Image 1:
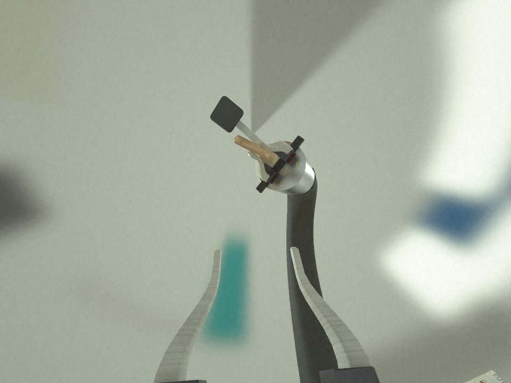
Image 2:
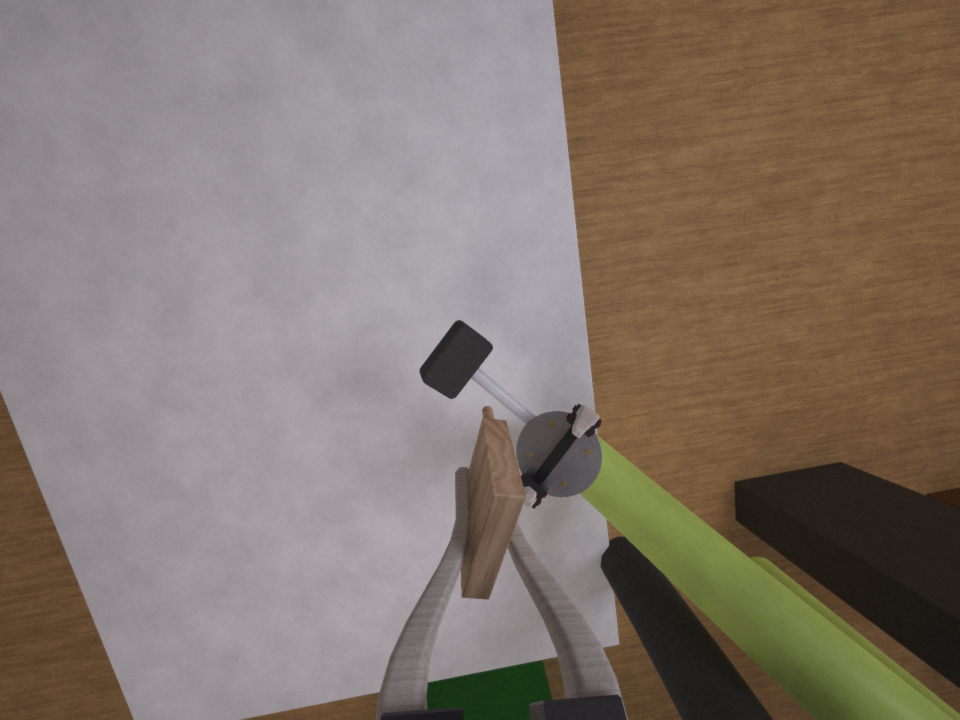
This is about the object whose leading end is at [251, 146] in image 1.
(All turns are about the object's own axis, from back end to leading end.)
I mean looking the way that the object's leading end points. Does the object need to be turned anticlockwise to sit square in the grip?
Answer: Yes

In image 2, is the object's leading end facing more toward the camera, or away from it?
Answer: Away
